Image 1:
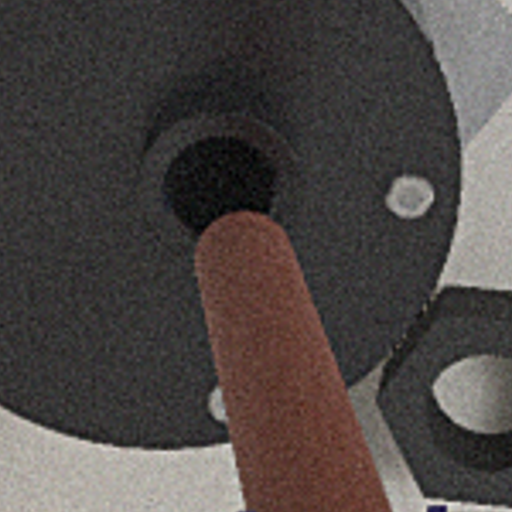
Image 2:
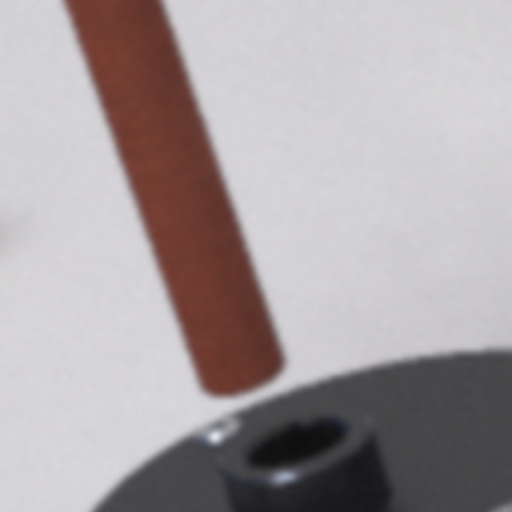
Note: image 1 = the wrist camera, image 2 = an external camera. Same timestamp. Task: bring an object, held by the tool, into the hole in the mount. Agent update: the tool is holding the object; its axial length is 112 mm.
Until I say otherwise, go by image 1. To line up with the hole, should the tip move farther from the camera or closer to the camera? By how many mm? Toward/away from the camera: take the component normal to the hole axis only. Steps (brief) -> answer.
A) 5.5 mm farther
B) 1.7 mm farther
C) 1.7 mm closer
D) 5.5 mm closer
Image 1: tip at (243, 259), hole at (221, 191)
Image 2: tip at (242, 372), hole at (294, 442)
Let g be the gap along the axis, d the offset away from image 1's camera, and s the offset to the right in image 1
s ≈ 3.0 mm
In image 1 it looks 9.0 mm out along the axis: 0.37 g + 0.93 d - 0.01 s = 9.0
In image 2 it looks 11.6 mm out along the axis: 0.93 g + 0.36 d - 0.09 s = 11.6
Solving: g = 10.6 mm, d = 5.5 mm
So: D
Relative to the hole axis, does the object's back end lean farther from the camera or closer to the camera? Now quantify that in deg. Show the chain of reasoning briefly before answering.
Tip at (243, 259)
50 mm back along its center line: (282, 391)
If it were straight, that would be at (248, 444)
The difference has a component of 51.1 px closer to the camera
At about 8.1 px/mm, that's 51.1 / 8.1 = 6.3 mm
Its back end leans asin(6.3 / 50) = 7° that way, so its tip points farther from the camera
So: 7° closer
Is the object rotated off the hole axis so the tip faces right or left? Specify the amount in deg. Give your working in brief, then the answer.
Tip at (243, 259)
50 mm back along its center line: (282, 391)
If it were straight, that would be at (248, 444)
The difference has a component of 34.5 px right
At about 9.19 px/mm, that's 34.5 / 9.19 = 3.8 mm
Its back end leans asin(3.8 / 50) = 4° that way, so its tip points left
So: 4° left
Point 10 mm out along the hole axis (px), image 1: (221, 219)
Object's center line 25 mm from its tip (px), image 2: (191, 223)
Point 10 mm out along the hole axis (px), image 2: (276, 379)
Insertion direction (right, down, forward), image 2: [0.26, 0.90, 0.34]
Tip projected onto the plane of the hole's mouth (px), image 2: (262, 439)
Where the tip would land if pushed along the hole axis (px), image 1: (243, 228)
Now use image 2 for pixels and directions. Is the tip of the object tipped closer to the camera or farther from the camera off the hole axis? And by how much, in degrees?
8° farther
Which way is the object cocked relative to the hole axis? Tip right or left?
Right
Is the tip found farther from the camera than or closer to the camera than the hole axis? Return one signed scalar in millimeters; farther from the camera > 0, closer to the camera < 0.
4.6
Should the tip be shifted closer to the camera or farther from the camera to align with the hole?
Closer
